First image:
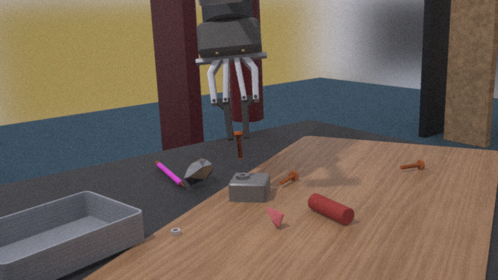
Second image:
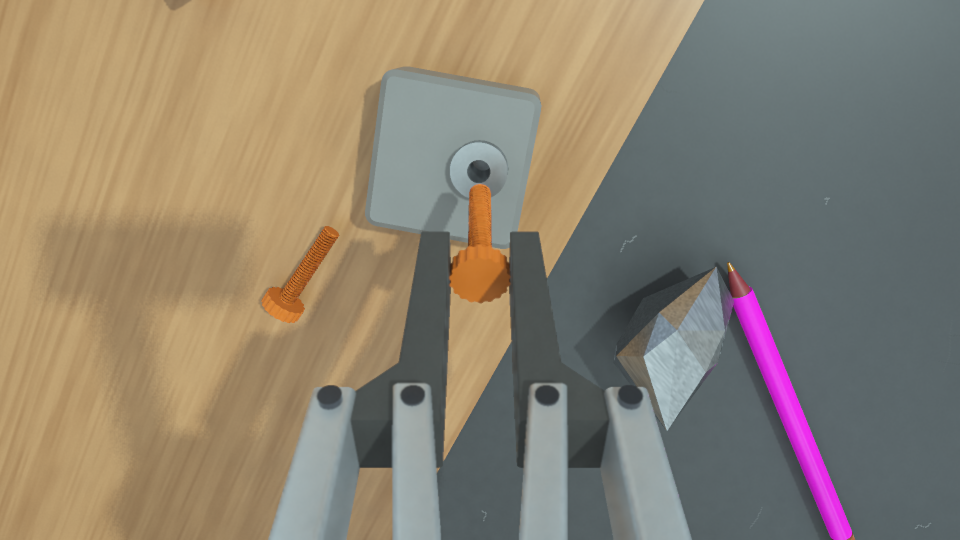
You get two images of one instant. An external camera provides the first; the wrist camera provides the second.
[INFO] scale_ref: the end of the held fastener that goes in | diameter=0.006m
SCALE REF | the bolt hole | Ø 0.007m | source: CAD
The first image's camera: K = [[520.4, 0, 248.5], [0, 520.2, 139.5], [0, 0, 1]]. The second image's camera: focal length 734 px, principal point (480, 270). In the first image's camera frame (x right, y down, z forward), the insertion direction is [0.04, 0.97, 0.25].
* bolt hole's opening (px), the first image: (242, 174)
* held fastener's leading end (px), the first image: (240, 158)
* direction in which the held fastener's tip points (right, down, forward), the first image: [0.09, 0.98, -0.16]
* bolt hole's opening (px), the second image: (478, 171)
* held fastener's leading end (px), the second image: (479, 192)
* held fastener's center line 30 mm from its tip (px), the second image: (479, 265)
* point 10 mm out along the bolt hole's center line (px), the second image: (476, 177)
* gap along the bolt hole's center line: 21.0 mm
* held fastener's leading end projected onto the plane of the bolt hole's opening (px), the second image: (484, 178)
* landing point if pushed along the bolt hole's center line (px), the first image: (241, 174)
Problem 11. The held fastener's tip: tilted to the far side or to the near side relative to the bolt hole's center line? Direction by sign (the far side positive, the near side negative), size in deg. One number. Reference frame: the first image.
-23.9
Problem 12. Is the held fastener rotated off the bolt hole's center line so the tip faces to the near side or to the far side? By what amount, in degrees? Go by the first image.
near side, 23.9°
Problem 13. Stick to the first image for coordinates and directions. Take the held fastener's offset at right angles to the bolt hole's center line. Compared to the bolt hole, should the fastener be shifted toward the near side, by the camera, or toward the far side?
Toward the near side, 2.0 mm.
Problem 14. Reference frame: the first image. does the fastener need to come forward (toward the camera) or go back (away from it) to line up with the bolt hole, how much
forward, 2.0 mm
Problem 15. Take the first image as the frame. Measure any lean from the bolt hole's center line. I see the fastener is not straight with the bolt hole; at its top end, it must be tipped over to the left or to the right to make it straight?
It must be tipped to the right.
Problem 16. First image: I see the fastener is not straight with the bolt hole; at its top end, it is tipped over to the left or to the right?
It is tipped to the left.
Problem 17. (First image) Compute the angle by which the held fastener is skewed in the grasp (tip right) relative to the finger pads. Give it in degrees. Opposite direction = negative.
0.0
